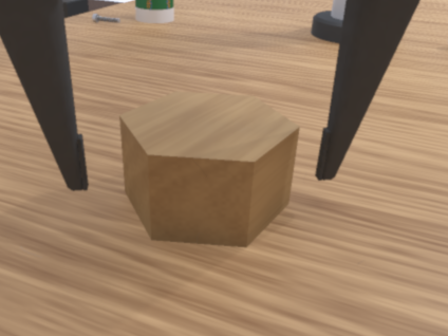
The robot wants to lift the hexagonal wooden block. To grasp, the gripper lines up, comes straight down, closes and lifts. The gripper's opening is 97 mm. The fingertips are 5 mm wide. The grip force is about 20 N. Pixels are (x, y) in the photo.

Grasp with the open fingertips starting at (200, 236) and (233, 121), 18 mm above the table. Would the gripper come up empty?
No
